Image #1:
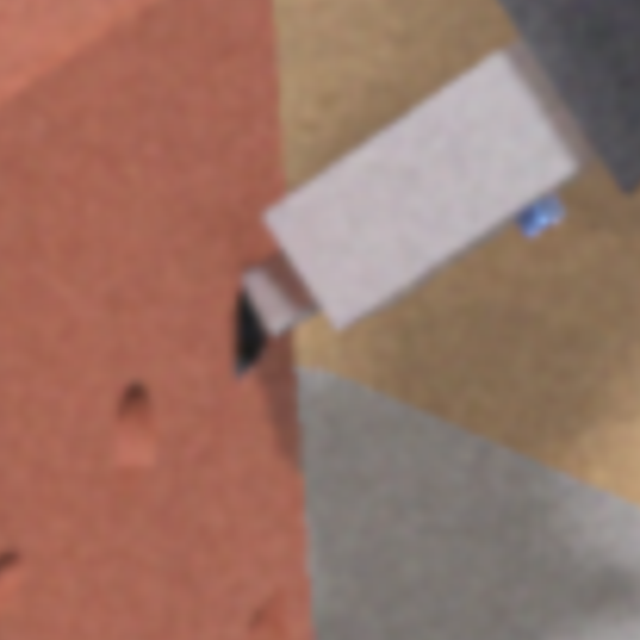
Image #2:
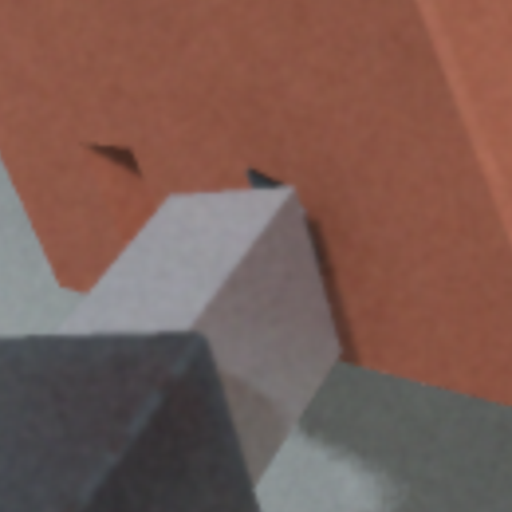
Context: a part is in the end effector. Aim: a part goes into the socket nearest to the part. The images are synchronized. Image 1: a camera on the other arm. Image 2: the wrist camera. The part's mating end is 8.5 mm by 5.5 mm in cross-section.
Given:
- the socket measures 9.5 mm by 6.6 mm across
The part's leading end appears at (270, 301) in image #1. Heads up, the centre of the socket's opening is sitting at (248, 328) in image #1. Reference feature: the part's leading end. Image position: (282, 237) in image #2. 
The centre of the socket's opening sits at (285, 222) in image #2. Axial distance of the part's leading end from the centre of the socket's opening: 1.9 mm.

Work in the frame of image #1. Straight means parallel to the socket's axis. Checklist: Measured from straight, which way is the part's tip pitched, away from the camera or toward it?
The tip is pitched 7.5° away from the camera.
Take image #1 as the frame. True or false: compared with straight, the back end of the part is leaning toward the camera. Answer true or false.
true
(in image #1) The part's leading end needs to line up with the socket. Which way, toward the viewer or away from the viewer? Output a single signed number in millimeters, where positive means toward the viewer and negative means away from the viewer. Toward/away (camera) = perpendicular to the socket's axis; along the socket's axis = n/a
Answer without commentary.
-0.5
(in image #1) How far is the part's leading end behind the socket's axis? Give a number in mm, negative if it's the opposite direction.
-0.5
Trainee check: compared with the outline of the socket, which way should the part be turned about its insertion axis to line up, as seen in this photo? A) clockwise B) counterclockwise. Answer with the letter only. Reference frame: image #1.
B
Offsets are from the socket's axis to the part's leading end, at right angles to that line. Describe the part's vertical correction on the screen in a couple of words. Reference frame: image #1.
Move it down
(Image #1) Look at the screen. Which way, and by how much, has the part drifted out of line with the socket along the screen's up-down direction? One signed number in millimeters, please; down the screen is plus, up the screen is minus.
-2.1 mm
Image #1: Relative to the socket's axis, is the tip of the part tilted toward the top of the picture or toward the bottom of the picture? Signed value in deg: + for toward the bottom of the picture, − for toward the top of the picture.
32.9
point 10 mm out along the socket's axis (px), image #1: (368, 330)
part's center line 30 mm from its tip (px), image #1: (571, 96)
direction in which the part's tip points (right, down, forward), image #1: [-0.78, 0.52, 0.35]
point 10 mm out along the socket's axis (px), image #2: (188, 280)
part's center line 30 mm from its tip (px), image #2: (131, 443)
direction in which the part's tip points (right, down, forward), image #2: [0.48, -0.49, 0.73]
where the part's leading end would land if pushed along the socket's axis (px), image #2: (300, 226)
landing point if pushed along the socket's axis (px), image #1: (247, 301)
